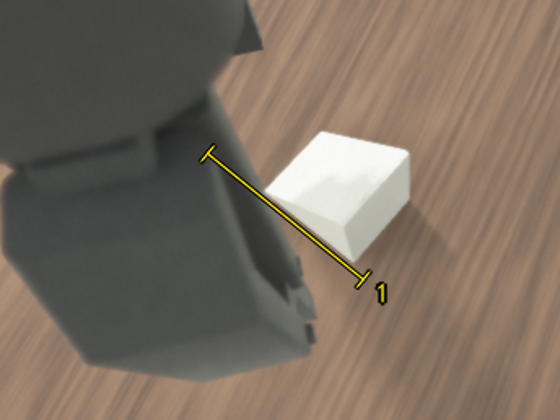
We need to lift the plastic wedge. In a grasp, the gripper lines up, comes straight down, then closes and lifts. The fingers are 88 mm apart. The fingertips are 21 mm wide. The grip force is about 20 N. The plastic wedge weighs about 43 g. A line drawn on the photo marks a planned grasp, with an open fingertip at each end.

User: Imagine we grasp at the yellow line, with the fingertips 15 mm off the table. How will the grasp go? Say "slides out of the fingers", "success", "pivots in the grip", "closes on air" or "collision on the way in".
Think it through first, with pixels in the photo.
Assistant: Open fingertips: (207, 153) and (363, 279)
Way in: clear.
The fingers overlap it by 30 mm from their tips.
They meet a corner or a slope.
That's too steep for friction to hold.
Answer: slides out of the fingers
